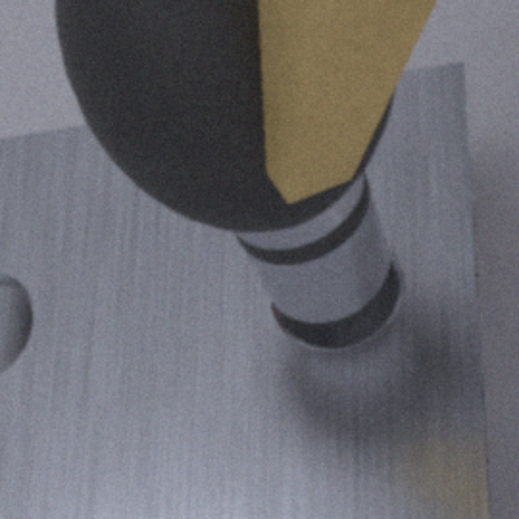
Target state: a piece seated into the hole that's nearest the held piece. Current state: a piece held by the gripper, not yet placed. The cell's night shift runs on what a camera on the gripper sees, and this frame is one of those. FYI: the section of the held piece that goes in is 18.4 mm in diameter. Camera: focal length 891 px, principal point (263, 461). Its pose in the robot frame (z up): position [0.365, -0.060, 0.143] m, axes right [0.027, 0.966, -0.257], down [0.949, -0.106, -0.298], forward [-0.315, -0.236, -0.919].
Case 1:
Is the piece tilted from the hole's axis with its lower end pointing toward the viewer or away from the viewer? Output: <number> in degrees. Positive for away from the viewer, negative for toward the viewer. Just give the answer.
-7
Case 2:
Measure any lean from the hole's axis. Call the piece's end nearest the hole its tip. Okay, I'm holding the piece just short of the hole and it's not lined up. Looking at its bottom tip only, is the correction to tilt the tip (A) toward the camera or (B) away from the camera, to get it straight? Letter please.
B
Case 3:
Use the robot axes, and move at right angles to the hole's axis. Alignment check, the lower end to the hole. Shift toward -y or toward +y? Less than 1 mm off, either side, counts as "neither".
neither
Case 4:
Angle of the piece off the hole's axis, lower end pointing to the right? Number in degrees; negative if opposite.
1
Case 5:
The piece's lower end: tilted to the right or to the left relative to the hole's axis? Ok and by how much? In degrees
1° right
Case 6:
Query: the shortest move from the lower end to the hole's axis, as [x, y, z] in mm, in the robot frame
[-0.1, 0.2, 0.0]
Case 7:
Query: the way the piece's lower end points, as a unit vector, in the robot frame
[0.12, 0.06, -0.99]
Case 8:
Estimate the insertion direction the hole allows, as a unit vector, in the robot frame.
[0.00, 0.00, -1.00]
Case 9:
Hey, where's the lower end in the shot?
(327, 270)
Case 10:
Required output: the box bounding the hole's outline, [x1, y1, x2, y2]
[275, 233, 398, 346]
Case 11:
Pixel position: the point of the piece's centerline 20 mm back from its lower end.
(287, 176)
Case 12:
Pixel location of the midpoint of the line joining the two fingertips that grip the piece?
(220, 59)
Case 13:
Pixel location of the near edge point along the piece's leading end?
(345, 317)
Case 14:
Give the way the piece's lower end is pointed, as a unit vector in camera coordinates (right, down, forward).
[0.31, 0.40, 0.86]
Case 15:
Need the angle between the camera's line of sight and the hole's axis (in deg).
30
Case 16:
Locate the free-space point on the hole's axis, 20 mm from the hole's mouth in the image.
(308, 215)
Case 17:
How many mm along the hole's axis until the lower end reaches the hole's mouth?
5.7 mm
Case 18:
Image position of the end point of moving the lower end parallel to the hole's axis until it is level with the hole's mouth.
(335, 289)
